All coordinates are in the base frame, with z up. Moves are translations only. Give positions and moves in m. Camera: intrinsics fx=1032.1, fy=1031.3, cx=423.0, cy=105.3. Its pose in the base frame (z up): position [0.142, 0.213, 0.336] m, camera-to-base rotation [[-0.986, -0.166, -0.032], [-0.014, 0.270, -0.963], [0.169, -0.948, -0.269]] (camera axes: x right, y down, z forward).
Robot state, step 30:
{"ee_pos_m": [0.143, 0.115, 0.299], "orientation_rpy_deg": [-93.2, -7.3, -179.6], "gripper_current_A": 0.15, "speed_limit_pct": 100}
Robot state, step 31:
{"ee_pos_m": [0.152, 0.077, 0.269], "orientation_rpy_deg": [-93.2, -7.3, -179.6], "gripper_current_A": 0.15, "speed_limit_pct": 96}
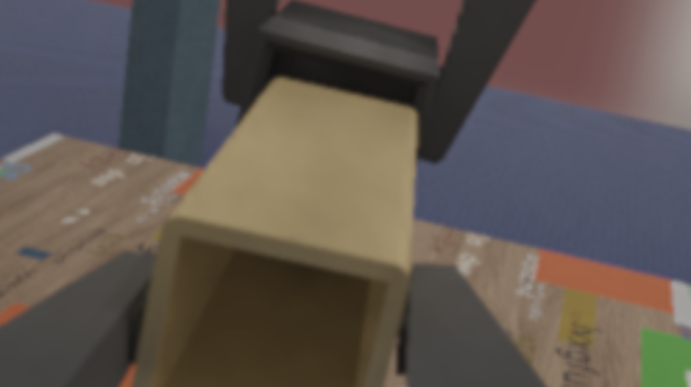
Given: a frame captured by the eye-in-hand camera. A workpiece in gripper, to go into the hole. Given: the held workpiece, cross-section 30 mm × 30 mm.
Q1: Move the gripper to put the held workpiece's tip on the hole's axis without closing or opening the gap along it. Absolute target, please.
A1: [0.154, 0.077, 0.271]
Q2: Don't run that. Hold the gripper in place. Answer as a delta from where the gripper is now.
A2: [0.000, 0.000, 0.000]
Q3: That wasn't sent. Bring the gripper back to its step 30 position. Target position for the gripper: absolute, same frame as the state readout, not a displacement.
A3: [0.143, 0.115, 0.299]
